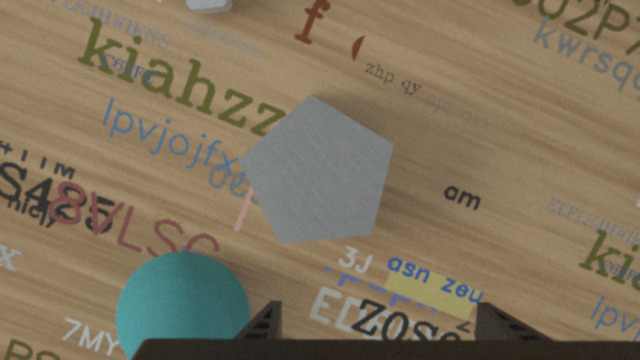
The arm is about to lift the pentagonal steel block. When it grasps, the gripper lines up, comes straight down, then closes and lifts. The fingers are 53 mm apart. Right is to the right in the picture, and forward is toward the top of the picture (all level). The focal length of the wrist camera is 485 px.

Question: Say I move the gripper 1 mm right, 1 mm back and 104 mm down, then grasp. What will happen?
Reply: A finger hits the pentagonal steel block on the way in.
